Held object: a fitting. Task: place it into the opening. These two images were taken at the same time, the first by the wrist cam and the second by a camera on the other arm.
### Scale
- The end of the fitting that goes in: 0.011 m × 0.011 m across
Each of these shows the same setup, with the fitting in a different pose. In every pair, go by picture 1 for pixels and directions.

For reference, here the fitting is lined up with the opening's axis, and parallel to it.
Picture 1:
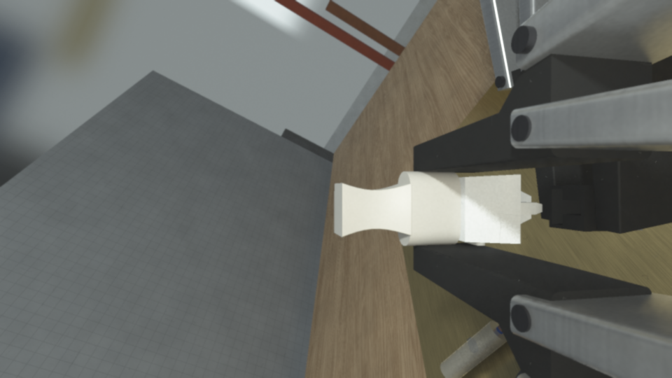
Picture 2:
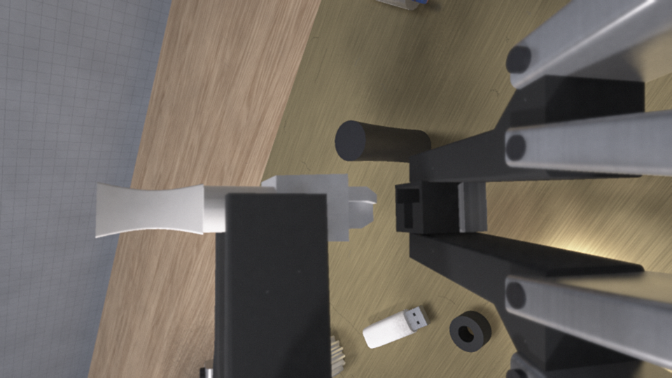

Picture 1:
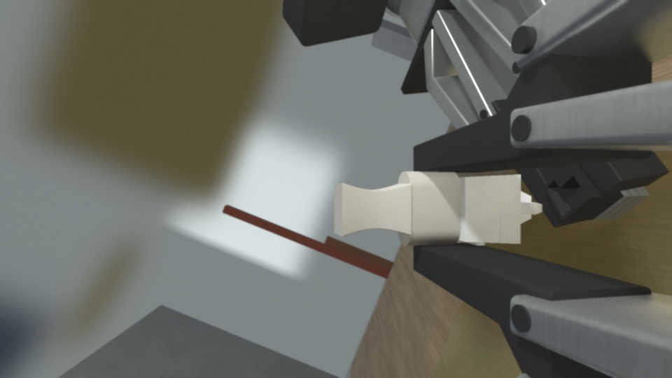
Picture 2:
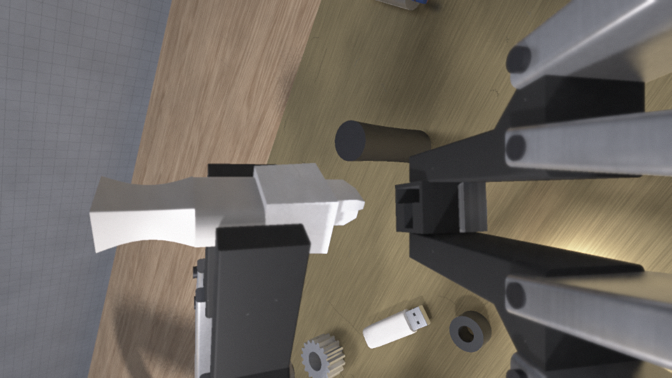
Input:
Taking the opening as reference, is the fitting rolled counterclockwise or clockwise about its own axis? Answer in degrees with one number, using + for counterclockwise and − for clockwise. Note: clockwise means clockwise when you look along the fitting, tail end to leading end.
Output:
-35.7
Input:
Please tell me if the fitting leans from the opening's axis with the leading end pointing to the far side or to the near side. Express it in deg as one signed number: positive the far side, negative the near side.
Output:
+0.7
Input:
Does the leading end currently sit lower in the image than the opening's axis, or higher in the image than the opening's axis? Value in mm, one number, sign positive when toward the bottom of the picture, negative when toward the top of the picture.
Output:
+4.9
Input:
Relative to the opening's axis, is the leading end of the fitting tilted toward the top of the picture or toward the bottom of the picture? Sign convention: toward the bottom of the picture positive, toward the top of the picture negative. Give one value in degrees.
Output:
+1.3

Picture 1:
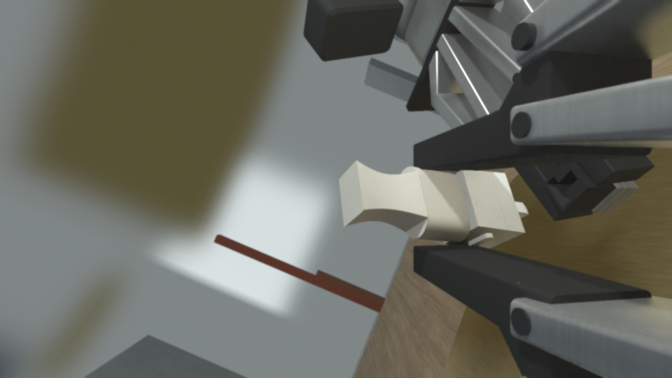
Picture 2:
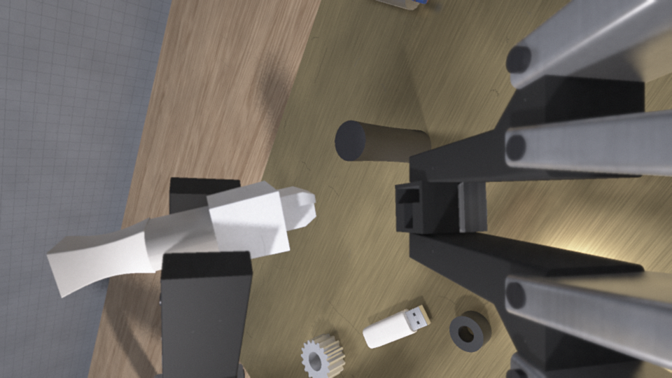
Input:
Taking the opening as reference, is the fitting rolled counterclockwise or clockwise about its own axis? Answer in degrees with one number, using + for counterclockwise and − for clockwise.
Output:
-13.0
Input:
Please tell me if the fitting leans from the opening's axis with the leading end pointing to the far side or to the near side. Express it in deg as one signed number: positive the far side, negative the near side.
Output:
+12.2
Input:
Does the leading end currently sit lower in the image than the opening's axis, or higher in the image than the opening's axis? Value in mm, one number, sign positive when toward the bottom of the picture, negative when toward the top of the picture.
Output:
+10.9
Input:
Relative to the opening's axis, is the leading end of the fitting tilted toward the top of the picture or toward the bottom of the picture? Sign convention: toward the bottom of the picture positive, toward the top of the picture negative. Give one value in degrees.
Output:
+5.8

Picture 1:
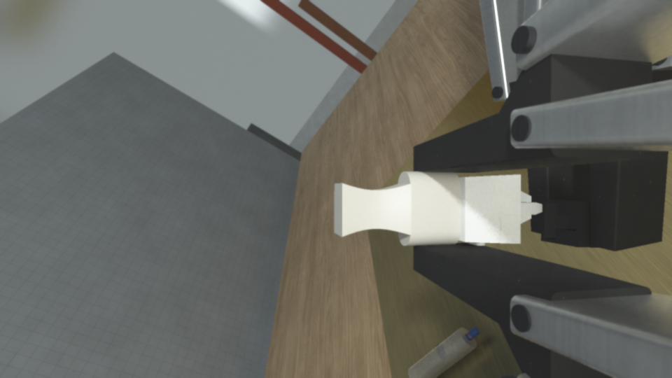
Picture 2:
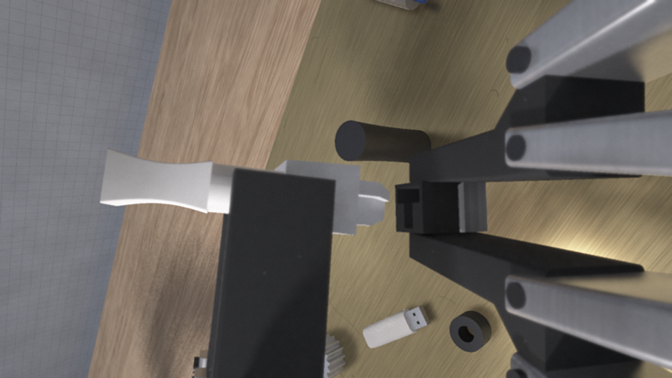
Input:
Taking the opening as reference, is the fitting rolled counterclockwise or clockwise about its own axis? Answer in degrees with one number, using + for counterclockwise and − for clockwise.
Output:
+0.7
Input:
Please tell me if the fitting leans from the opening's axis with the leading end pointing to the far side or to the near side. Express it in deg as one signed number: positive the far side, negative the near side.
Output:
-5.8
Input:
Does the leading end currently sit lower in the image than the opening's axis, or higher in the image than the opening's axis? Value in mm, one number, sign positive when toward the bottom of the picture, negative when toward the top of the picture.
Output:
-4.4
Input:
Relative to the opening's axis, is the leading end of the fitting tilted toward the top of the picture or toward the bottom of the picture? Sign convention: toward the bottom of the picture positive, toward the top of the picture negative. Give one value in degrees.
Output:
-2.6

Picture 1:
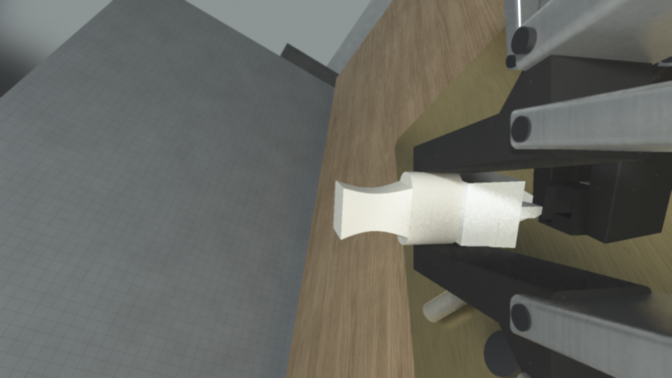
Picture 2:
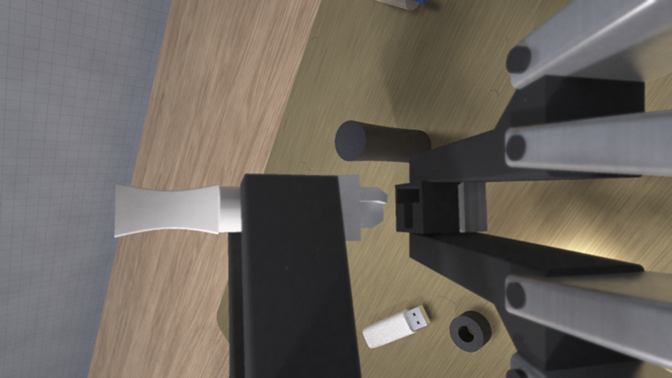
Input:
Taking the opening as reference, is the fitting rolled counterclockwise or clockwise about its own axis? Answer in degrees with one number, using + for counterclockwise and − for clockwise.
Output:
0.0
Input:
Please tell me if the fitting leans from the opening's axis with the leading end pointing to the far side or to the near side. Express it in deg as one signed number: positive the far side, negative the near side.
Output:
0.0
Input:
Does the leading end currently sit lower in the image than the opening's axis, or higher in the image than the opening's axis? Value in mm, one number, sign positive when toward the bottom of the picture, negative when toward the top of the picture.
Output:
+0.1
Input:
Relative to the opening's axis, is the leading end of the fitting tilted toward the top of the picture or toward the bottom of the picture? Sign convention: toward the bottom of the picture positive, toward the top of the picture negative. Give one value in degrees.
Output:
-0.2

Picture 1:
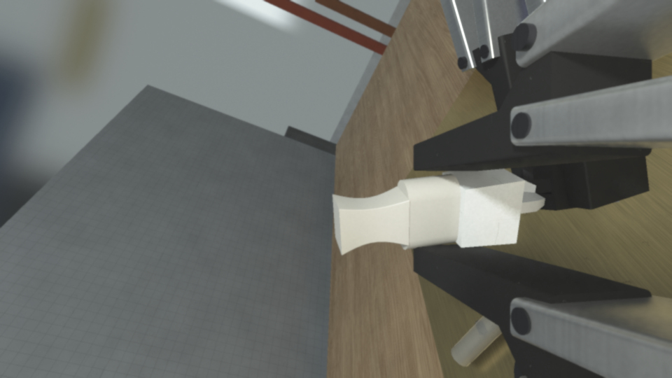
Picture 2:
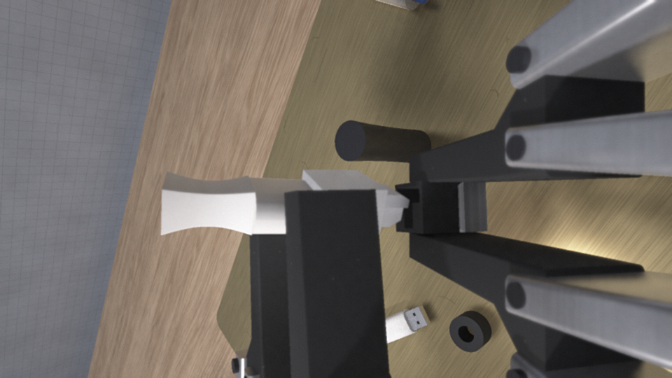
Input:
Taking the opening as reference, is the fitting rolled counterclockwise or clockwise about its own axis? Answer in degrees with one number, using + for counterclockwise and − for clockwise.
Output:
-21.5
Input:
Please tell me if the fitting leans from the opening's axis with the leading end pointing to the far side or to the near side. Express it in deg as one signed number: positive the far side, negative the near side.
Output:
-1.8
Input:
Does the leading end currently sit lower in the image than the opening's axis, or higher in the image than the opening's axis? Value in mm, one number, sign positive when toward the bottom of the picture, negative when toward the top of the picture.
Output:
+3.4
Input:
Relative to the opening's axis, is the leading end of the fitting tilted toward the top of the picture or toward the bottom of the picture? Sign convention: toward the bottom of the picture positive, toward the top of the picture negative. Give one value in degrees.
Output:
-0.3
